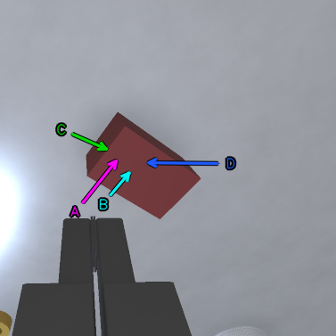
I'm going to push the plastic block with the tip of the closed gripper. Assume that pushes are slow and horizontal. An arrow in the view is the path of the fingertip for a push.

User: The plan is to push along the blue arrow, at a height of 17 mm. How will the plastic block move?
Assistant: It slides along with almost no turn.
